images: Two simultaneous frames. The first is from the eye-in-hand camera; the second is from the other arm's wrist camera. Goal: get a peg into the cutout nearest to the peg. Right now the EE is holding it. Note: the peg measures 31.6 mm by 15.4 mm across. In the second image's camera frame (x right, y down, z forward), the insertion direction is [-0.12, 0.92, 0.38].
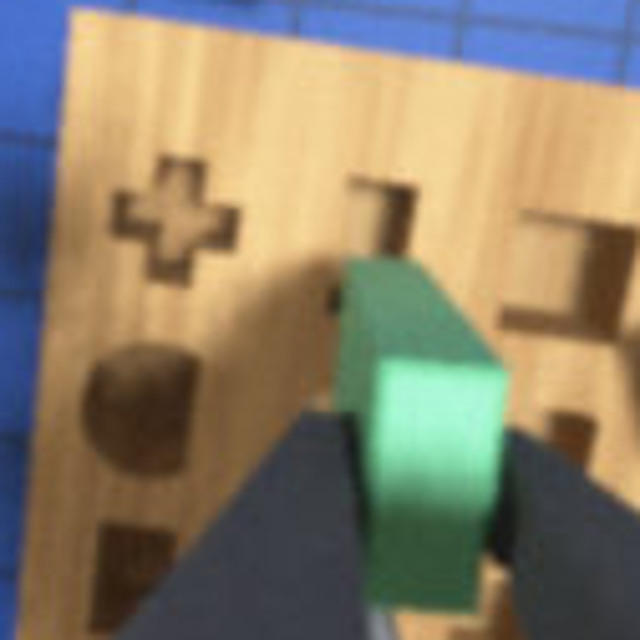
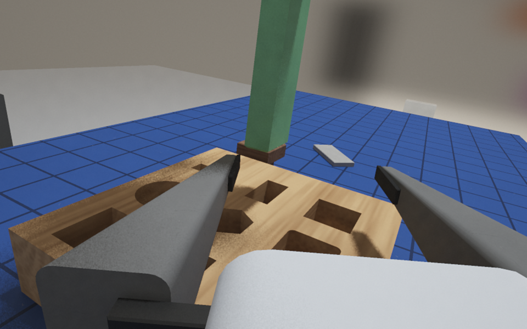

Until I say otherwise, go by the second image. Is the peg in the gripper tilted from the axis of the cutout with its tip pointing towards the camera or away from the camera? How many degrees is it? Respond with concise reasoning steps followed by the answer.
If it were straight, the peg would be seen about 71° from end-on
It's seen about 75° from end-on
Its rear end leans 75 - 71 = 4° away from the camera, so its tip points towards the camera
Answer: 4° towards
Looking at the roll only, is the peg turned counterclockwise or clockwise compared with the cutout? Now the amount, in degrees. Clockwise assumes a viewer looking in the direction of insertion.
4° counterclockwise
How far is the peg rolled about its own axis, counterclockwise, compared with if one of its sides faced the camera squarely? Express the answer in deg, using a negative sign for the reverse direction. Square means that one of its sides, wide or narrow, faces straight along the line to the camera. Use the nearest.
-22
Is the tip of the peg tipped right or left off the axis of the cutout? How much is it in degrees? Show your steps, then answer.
Tip at (266, 145)
50 mm back along its center line: (278, 61)
If it were straight, that would be at (278, 61)
The difference has a component of 0.6 px right
At about 1.77 px/mm, that's 0.6 / 1.77 = 0.3 mm
Its rear end leans asin(0.3 / 50) = 0° that way
Answer: 0°
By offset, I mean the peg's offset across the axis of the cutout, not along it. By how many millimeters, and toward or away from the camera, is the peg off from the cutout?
10.3 mm toward the camera.
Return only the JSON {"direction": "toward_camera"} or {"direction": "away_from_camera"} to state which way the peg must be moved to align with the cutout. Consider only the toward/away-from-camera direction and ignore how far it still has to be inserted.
{"direction": "away_from_camera"}
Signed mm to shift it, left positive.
-4.5 mm
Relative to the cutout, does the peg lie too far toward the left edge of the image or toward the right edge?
It lies too far toward the left edge.
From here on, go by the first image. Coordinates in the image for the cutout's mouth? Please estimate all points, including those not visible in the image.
(372, 251)
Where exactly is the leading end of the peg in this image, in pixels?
(375, 331)
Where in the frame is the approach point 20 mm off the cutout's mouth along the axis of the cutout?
(378, 265)
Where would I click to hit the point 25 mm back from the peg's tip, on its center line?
(382, 352)
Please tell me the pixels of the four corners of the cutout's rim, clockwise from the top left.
(348, 175), (420, 185), (396, 324), (325, 313)
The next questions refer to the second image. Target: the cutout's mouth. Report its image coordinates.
(267, 191)
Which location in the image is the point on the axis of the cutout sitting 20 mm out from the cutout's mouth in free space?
(271, 164)
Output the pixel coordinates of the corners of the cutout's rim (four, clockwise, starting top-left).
(244, 195), (268, 179), (288, 187), (267, 204)
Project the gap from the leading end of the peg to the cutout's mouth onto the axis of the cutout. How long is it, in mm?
36.5 mm
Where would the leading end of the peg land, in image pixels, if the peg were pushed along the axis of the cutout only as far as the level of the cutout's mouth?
(260, 197)
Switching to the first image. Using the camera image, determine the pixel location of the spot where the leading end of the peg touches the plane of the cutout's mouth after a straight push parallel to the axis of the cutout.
(366, 297)
